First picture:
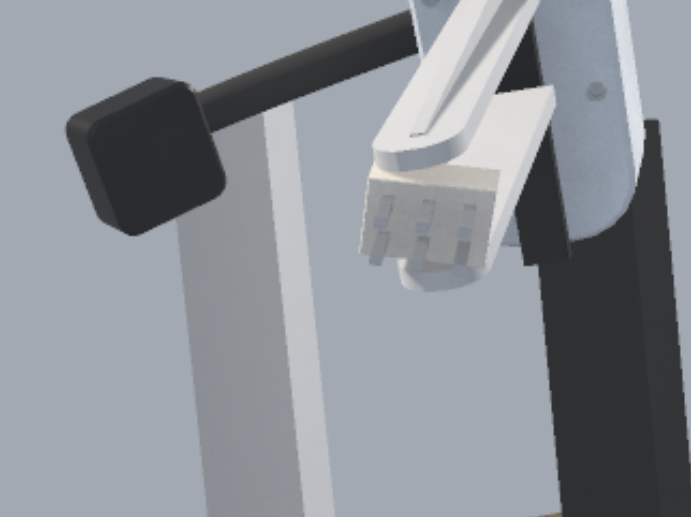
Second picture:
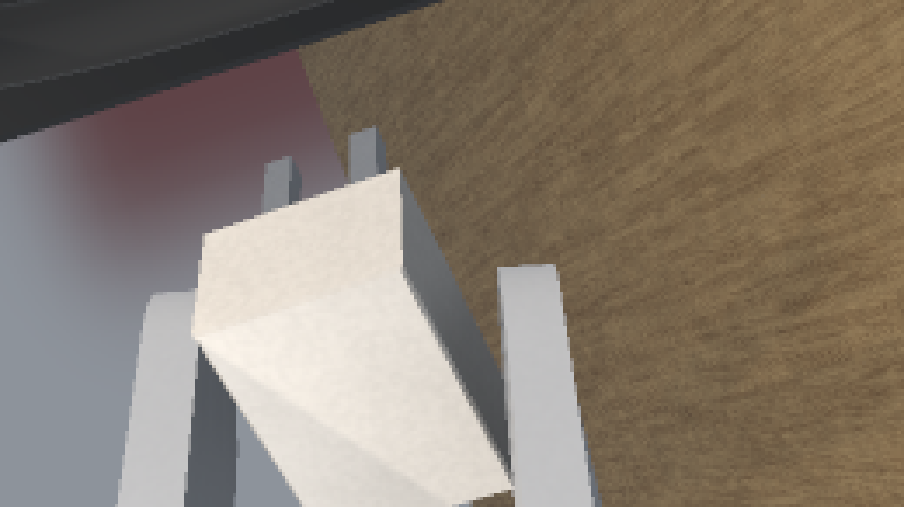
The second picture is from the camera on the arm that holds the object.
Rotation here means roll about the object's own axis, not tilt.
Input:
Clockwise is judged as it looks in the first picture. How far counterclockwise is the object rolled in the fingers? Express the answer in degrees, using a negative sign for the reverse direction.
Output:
-17

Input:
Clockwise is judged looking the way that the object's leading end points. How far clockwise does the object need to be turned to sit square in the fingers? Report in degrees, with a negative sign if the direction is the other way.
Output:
+17

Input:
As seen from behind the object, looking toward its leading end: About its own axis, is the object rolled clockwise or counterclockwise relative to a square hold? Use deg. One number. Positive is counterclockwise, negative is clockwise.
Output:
+17
